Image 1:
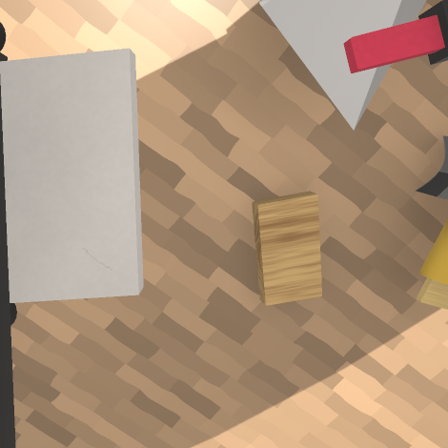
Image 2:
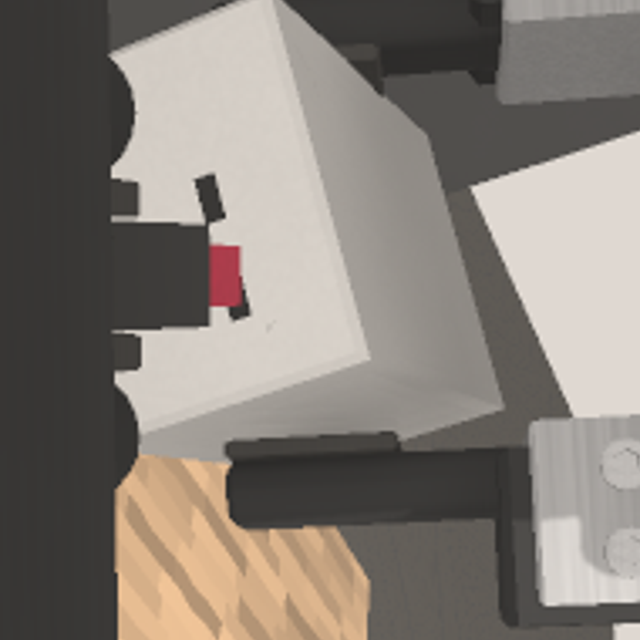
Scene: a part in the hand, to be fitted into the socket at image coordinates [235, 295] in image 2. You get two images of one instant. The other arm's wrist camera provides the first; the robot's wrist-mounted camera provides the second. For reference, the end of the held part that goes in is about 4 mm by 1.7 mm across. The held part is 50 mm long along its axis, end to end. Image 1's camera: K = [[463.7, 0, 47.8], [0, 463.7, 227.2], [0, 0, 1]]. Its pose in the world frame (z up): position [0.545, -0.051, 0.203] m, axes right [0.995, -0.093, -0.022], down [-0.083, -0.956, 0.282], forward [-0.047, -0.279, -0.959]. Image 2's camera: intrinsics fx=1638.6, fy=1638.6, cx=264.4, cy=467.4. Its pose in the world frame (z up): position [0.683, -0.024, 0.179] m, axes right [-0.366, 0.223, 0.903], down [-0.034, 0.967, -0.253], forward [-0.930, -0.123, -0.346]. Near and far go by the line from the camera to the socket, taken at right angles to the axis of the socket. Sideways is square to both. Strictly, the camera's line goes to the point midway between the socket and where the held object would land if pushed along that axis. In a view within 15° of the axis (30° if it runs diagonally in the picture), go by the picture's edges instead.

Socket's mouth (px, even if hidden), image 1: [129, 114]
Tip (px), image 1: [350, 55]
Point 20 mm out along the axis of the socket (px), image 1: [268, 101]
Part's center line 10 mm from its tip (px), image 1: [437, 33]
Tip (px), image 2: [229, 275]
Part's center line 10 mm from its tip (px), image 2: [178, 275]
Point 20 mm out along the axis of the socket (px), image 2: [138, 257]
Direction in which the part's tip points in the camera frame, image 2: [0.30, -0.11, 0.95]
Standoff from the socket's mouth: 26 mm
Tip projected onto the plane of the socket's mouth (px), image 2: [343, 323]
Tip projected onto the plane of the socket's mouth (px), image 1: [135, 77]
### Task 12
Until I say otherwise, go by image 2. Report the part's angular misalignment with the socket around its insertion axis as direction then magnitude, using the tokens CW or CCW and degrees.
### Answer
CW 18
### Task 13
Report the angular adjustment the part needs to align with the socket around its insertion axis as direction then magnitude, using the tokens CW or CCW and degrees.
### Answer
CCW 18
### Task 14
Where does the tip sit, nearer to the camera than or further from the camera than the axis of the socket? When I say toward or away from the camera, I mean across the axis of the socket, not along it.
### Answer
Nearer
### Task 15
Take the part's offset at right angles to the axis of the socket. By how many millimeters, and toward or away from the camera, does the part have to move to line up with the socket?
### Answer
10 mm away from the camera.
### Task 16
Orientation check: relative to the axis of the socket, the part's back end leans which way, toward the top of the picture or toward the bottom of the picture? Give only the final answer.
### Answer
Down
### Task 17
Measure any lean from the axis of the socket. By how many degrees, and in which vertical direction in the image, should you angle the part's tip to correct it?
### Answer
7° down
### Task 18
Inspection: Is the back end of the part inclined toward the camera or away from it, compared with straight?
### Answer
The back end is inclined 6° toward the camera.
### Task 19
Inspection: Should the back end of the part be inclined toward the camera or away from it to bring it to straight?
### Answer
The back end should be inclined 6° away from the camera.
